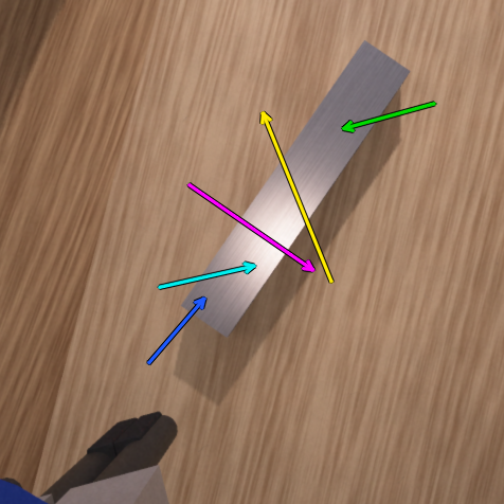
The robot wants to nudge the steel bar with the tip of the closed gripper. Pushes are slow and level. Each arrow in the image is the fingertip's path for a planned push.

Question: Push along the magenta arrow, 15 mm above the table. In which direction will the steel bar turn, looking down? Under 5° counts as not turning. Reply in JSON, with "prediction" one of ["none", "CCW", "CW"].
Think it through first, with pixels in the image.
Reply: The push goes from (189, 185) to (312, 269).
In the image, it goes mostly right.
The center of mass is at (295, 191).
The push's line passes below the center of mass.
Pushing right, below the center of mass, turns it counterclockwise.
Answer: {"prediction": "CCW"}
